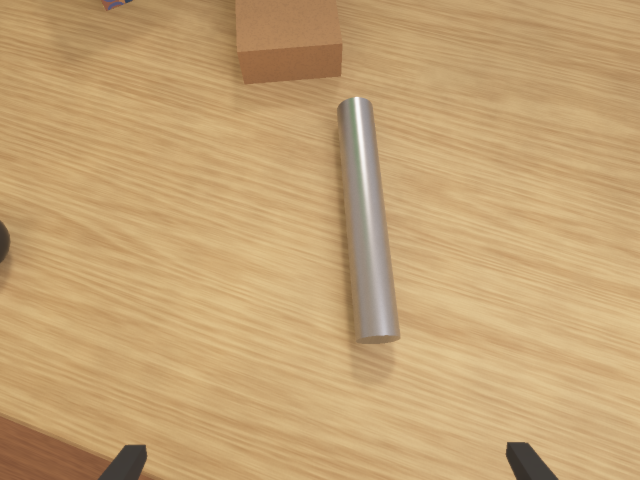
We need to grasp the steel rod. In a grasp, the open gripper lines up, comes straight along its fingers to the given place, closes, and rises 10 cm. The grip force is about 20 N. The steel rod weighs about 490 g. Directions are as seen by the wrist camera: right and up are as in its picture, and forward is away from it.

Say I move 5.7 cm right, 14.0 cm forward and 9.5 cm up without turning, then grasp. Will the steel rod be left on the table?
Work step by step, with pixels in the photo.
Open fingertips: (331, 183) and (506, 181)
Their height above the table: 1.1 cm
Way in: clear.
The fingers overlap it by 1.8 cm from their tips.
Width at the pads: 2.2 cm
Once gripped, the pads press on it head-on.
Weight: about 490 g
Center of mass: (365, 211)
The pads can hold that.
Answer: No.

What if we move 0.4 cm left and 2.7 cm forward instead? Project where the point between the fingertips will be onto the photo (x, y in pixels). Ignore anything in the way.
(312, 413)

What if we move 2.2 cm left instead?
(249, 449)

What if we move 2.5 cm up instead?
(325, 361)

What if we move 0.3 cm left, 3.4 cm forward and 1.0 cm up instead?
(316, 378)

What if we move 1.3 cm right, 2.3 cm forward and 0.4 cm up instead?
(362, 407)

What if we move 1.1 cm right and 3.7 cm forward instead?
(354, 403)
